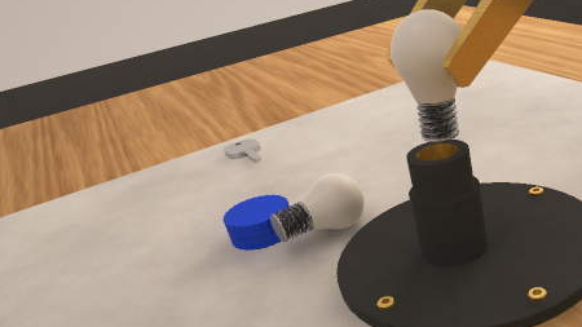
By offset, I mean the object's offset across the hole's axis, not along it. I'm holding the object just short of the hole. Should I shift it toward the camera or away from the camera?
I should shift it away from the camera.
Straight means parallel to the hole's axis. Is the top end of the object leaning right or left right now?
Right
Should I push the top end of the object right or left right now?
Left
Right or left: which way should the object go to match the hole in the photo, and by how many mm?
Left, 2 mm
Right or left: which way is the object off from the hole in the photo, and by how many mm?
Right, 2 mm
